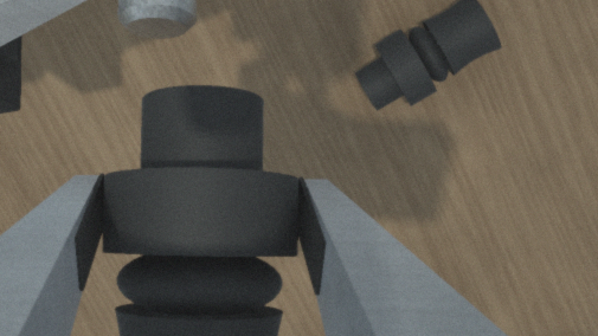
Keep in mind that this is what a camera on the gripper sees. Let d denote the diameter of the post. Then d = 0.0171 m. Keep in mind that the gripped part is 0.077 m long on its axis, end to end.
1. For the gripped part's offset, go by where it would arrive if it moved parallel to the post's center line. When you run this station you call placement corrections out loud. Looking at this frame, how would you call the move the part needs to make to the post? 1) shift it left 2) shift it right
1
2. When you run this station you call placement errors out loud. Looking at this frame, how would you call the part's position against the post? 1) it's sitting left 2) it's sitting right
2
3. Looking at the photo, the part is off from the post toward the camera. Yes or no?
No
